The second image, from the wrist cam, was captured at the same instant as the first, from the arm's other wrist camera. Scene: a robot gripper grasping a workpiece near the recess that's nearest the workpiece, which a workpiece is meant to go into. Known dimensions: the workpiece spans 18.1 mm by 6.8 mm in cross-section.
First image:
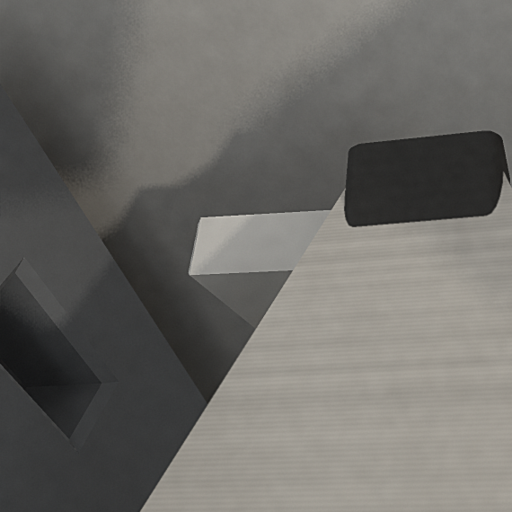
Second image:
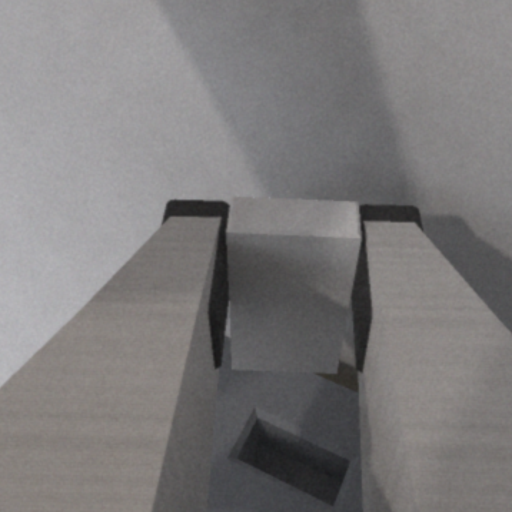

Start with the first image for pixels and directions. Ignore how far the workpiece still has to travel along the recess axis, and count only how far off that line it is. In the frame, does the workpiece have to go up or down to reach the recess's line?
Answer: It has to go down in the frame.
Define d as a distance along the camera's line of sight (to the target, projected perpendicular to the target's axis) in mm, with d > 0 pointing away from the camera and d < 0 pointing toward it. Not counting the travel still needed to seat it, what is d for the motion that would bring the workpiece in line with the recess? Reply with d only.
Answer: -1.0
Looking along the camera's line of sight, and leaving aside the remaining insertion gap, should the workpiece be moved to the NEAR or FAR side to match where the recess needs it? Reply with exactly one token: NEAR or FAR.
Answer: NEAR
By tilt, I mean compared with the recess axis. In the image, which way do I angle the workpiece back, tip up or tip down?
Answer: Tip down
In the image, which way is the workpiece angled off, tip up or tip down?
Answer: Tip up
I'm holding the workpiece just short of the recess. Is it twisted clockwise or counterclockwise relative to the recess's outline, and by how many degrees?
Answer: Counterclockwise, 24 degrees.
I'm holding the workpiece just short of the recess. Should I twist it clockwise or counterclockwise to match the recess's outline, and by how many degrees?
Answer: Clockwise, 24 degrees.
